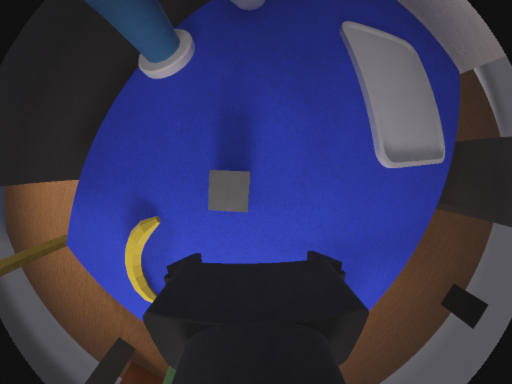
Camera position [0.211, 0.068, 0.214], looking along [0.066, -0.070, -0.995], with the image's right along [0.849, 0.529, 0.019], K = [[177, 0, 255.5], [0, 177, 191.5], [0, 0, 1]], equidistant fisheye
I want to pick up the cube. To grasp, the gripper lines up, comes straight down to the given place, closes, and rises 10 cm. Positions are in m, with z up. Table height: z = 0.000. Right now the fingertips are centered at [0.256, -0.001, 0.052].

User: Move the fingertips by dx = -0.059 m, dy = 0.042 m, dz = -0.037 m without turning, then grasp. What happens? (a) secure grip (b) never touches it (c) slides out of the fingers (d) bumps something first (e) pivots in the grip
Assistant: a

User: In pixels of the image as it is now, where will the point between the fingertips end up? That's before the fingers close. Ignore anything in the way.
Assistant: [229, 188]

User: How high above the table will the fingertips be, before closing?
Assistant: 0.014 m

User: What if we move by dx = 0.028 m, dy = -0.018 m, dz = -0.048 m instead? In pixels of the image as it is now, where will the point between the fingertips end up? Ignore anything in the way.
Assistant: [264, 261]

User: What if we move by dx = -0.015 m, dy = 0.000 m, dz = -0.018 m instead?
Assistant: [242, 244]

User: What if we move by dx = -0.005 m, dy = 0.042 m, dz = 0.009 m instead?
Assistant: [274, 223]

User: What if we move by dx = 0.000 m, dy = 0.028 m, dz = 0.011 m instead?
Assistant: [270, 240]

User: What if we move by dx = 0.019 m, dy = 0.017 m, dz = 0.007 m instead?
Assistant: [280, 256]
